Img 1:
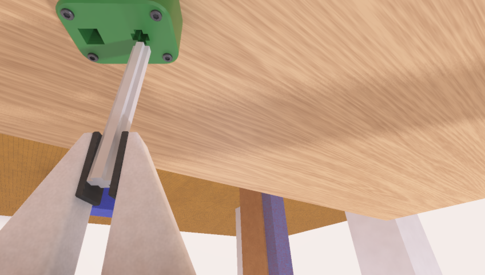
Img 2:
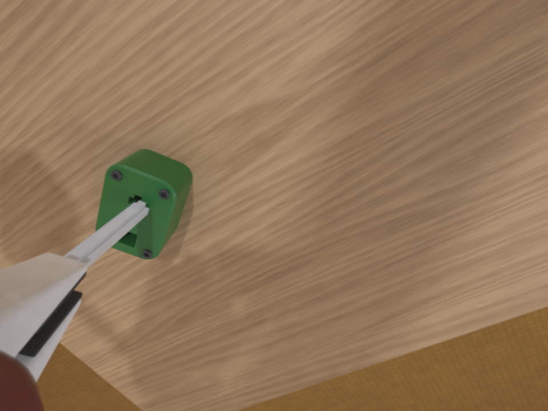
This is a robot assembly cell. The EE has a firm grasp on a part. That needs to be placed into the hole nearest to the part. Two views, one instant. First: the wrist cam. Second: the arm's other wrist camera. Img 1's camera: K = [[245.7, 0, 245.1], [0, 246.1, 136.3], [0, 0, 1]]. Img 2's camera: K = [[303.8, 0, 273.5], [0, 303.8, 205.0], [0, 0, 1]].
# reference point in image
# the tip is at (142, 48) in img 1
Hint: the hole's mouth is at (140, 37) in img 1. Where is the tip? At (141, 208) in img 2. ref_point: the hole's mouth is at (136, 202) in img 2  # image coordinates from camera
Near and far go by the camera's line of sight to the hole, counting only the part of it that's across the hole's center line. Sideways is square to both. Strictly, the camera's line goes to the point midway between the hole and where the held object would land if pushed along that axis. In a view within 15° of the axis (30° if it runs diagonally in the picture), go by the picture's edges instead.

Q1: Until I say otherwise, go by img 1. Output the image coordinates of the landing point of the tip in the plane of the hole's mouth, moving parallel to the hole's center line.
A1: (143, 43)
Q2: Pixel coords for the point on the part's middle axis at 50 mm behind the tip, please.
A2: (114, 138)
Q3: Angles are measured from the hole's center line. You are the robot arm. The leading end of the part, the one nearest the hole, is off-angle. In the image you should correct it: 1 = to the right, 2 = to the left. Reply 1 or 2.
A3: 2
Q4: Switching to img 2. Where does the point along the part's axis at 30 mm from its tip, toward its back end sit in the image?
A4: (98, 243)
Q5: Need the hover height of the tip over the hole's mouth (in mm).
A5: 3.5 mm
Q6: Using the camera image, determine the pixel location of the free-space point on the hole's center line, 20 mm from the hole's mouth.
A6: (113, 223)
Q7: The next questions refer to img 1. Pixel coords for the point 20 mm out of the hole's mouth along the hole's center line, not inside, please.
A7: (131, 68)
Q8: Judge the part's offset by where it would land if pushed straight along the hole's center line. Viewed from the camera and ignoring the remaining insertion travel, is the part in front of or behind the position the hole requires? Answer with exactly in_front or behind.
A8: behind
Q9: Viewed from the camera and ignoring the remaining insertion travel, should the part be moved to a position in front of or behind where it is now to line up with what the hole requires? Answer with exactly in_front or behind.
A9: in_front
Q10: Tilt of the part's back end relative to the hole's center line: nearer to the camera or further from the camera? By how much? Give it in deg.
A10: Nearer, 3 degrees
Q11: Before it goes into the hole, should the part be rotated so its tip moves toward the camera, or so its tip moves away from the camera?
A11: It should be rotated so its tip moves toward the camera.
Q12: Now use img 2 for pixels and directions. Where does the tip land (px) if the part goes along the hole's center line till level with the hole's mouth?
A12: (144, 204)
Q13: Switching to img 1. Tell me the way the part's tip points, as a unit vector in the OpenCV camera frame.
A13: [-0.06, -0.81, 0.58]
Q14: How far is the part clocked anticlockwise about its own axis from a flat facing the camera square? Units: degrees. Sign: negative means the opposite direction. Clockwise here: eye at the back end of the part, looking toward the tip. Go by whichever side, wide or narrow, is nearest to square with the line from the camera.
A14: 29
